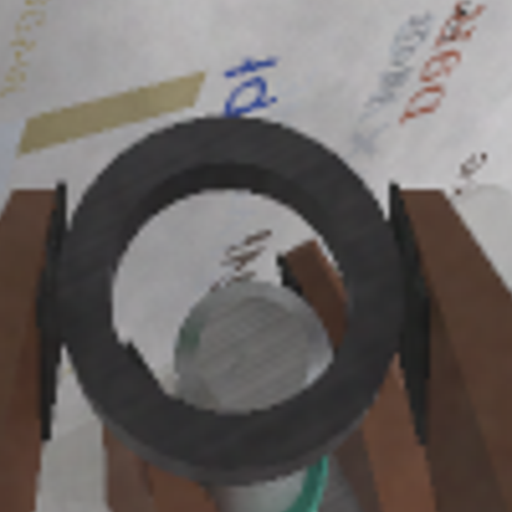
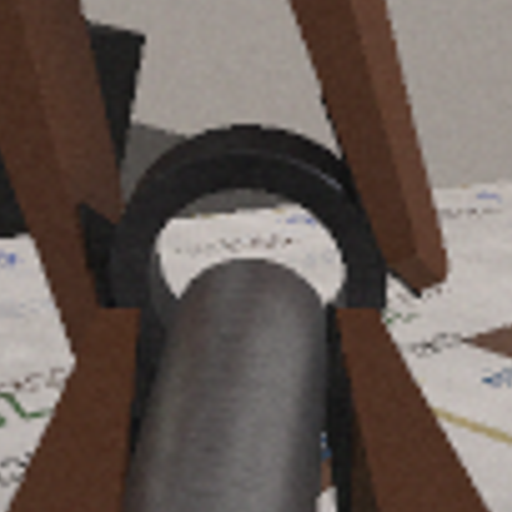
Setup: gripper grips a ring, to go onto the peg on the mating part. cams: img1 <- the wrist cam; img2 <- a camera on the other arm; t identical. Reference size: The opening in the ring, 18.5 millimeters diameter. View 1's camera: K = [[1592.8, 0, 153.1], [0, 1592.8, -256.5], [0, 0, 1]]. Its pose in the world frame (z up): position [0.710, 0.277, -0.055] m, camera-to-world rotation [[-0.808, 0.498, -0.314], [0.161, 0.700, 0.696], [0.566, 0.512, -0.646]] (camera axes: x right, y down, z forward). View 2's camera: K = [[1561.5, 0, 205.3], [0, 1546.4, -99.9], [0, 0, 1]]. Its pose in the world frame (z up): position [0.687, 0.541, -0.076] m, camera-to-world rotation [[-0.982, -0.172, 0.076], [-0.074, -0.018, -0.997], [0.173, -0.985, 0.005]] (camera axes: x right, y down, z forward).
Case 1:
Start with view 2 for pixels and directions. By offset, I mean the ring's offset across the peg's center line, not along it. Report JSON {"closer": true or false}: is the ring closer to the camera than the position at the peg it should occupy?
{"closer": false}
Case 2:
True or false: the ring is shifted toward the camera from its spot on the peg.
False
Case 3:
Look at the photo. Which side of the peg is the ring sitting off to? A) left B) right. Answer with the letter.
A
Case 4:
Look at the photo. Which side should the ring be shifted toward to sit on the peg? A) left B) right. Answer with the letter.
B
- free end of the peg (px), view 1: (253, 354)
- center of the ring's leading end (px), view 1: (228, 306)
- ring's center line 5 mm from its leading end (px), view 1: (229, 288)
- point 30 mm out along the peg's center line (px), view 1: (263, 244)
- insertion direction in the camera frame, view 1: [0.03, 0.57, 0.82]
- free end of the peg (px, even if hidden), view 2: (253, 319)
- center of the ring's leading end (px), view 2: (246, 281)
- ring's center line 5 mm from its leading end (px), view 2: (251, 258)
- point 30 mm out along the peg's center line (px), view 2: (276, 186)
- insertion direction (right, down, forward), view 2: [-0.11, 0.20, -0.97]
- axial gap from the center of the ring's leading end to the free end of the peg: 11 mm
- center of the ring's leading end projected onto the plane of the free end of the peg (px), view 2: (235, 338)
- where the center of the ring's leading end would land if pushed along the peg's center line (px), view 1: (227, 342)
